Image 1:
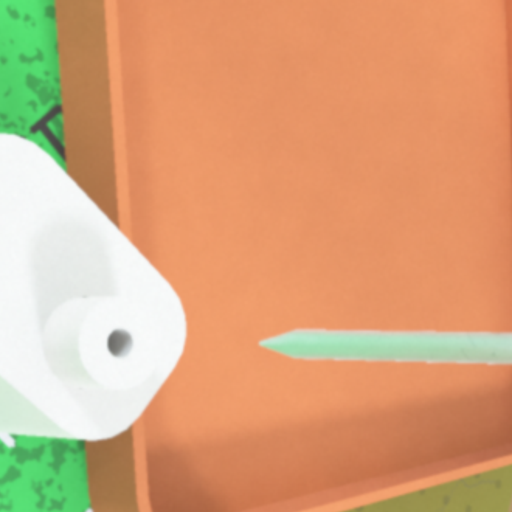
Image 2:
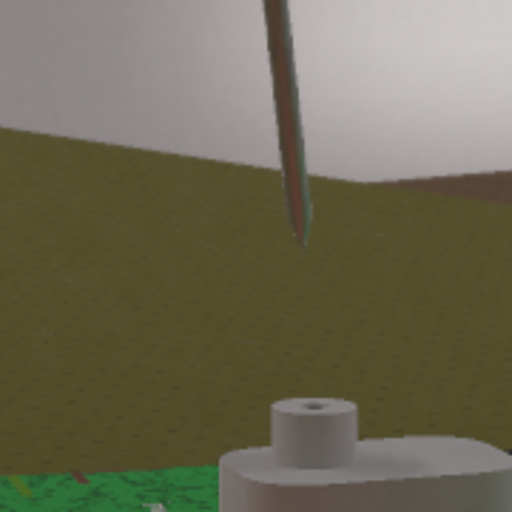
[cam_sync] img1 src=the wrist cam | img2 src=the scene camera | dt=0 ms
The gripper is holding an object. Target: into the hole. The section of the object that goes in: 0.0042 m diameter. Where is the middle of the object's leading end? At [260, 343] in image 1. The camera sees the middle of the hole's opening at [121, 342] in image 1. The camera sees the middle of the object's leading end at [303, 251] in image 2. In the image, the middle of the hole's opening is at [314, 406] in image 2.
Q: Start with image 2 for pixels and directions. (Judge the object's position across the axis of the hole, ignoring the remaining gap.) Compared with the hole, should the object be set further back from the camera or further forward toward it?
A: Further back

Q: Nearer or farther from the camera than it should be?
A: nearer

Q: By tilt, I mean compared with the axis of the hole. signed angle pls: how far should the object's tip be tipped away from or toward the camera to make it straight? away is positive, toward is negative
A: -10°

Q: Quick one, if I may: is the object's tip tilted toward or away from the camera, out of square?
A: Away

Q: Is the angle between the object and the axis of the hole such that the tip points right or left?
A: right

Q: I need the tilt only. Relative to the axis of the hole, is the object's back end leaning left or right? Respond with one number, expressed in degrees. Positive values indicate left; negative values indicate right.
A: 6

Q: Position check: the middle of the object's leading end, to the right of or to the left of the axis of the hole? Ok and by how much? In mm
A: 2 mm left

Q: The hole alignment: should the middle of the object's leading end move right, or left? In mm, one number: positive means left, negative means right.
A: -2
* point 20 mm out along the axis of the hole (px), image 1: [206, 342]
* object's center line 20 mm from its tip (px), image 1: [379, 345]
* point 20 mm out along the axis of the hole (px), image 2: [315, 289]
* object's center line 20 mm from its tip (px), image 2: [290, 135]
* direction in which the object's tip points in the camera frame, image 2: [0.10, 0.91, 0.40]
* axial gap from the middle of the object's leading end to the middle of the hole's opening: 27 mm
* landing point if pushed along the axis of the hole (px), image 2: [302, 410]
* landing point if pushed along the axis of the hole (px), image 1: [143, 343]
